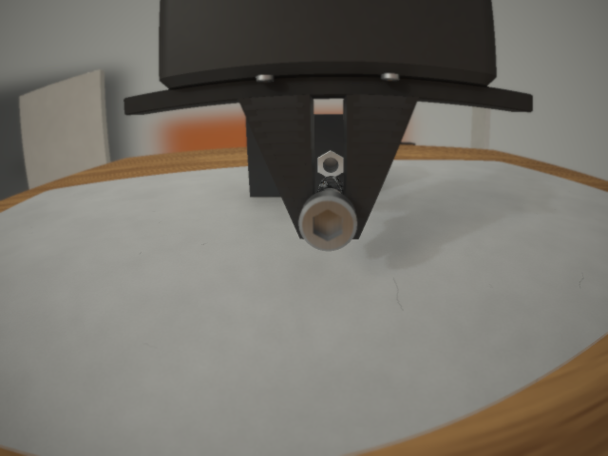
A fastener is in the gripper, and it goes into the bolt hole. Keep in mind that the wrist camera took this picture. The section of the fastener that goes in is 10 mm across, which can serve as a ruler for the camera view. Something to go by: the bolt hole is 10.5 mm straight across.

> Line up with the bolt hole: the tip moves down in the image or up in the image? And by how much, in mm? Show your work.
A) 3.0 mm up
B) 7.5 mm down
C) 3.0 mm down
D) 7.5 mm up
Tip at [331, 187], bolt hole at [330, 165]
Gap along the axis ≈ 84.5 mm
Pushed straight in, it lands at [330, 160]
Its miss has a component of 4.4 px up in the image
Scale that way ≈ 1.48 px/mm
Offset = 4.4 / 1.48 = 3.0 mm
Answer: C
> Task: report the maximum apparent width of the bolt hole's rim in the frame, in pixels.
16
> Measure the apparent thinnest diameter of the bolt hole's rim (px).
15
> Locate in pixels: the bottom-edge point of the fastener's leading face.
[330, 198]
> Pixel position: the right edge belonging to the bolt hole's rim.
[338, 165]
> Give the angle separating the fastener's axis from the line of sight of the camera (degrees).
12
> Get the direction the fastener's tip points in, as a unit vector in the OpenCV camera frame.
[0.10, -0.33, 0.94]
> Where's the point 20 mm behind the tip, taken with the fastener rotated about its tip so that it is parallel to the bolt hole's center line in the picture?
[331, 199]
